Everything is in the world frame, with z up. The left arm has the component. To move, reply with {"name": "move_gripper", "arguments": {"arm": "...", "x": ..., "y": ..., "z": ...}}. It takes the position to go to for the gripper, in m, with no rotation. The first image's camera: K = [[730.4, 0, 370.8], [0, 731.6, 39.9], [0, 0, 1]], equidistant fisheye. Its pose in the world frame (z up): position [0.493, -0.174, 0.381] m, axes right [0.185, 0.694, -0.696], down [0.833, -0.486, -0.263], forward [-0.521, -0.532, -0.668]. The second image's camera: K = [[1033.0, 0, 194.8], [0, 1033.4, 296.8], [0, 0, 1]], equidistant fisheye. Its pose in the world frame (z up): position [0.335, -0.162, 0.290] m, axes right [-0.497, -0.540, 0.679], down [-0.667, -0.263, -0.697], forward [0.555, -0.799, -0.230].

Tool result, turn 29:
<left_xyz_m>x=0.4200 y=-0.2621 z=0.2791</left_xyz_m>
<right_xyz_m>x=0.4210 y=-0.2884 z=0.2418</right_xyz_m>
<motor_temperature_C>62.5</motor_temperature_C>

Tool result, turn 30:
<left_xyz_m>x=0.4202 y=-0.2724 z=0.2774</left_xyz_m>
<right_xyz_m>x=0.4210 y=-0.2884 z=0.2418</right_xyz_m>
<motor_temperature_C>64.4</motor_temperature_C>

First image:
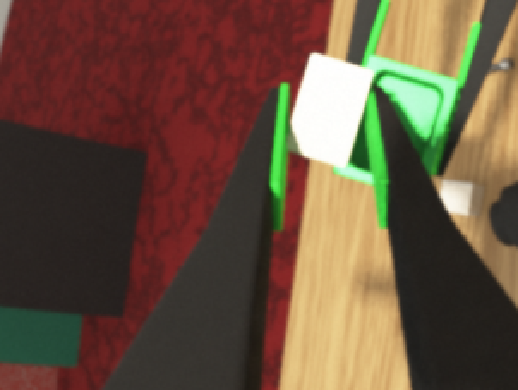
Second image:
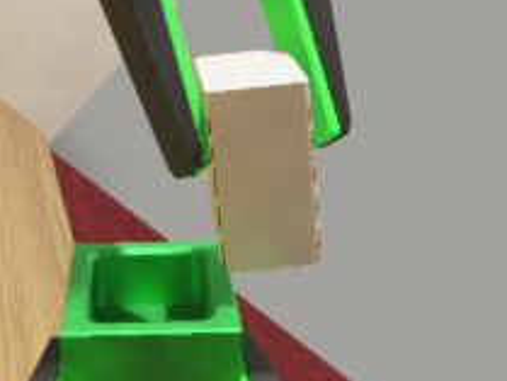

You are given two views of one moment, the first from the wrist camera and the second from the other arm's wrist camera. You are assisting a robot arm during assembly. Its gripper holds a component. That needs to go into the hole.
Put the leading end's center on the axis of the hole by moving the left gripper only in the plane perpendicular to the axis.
{"name": "move_gripper", "arguments": {"arm": "left", "x": 0.4259, "y": -0.2620, "z": 0.2662}}

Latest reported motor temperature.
64.4 C
